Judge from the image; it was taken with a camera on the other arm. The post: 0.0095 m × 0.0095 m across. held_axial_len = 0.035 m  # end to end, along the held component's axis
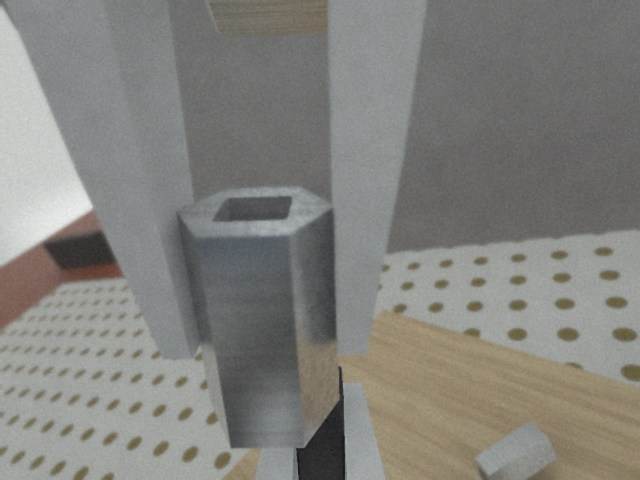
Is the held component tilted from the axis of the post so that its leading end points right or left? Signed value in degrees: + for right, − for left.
0

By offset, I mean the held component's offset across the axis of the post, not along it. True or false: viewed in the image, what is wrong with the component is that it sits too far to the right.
False

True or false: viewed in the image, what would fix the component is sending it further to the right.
True

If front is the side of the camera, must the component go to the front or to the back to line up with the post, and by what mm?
To the back, 7.6 mm.

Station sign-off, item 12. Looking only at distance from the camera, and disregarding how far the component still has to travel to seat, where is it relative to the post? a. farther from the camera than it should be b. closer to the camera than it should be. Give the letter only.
b

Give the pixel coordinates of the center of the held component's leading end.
(274, 401)

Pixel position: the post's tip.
(317, 375)

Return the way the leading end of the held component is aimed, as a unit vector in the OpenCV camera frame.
[0.03, 0.91, 0.41]

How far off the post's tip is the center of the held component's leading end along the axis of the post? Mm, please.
2.0 mm

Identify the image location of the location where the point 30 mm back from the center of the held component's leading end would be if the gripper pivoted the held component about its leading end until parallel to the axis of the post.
(258, 241)

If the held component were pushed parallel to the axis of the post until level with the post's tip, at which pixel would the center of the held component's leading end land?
(275, 410)
